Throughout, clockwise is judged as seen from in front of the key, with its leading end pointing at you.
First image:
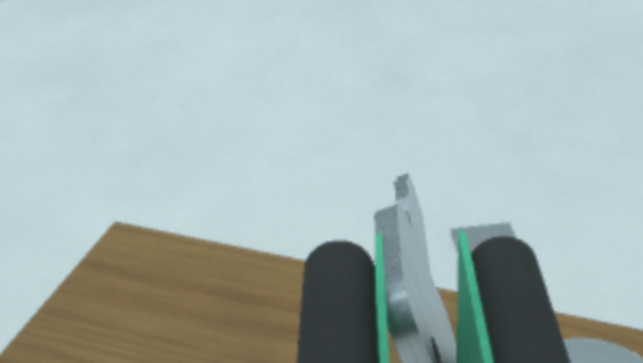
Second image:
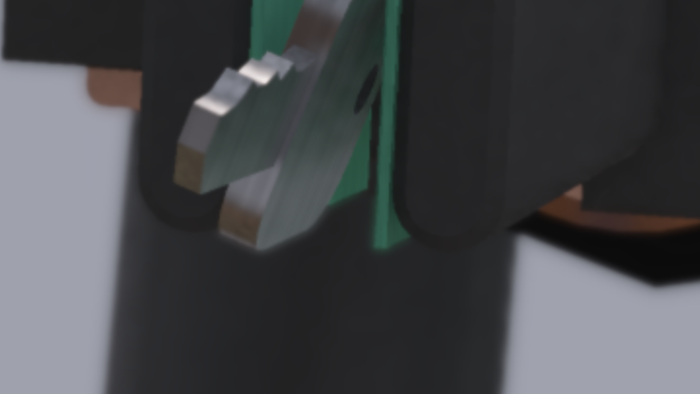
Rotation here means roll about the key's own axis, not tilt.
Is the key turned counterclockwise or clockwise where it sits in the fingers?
clockwise

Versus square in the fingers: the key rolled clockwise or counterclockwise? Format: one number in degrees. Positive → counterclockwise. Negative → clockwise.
-20
